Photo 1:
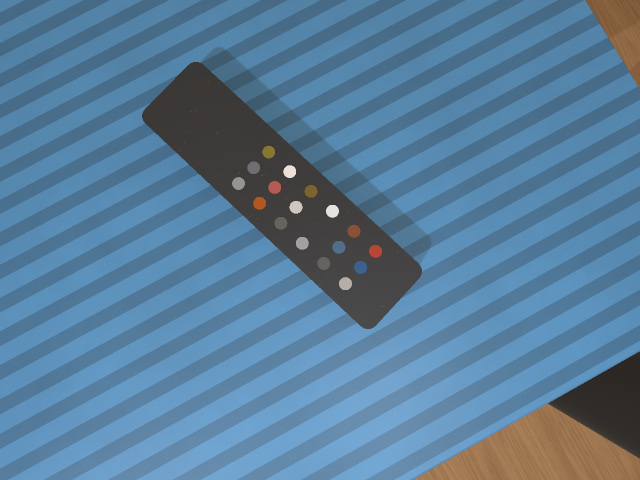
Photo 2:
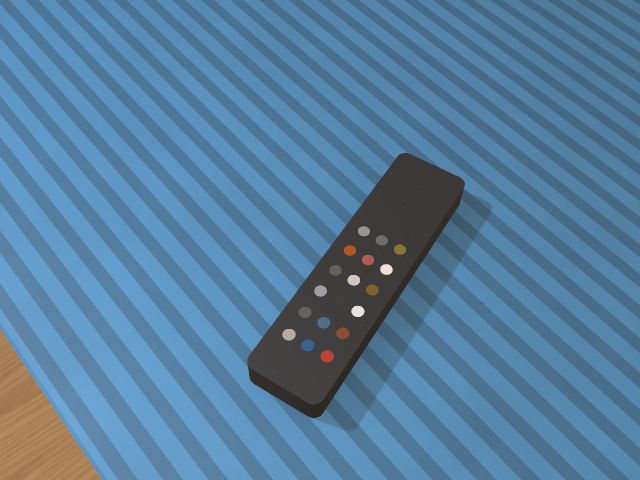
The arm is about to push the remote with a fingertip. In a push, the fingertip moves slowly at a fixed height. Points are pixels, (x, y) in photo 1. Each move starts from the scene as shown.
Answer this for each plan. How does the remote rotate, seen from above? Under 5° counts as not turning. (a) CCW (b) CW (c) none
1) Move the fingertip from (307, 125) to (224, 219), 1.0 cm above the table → a
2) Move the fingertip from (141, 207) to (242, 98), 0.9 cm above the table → b
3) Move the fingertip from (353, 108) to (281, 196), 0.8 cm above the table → c
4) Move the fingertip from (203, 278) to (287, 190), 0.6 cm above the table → c
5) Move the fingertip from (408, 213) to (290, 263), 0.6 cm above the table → b
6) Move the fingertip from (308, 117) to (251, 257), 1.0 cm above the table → a
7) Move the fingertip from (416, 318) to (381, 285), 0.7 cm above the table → c
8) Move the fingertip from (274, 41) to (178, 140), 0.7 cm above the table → a
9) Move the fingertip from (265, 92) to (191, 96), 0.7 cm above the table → a
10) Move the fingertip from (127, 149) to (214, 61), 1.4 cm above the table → b
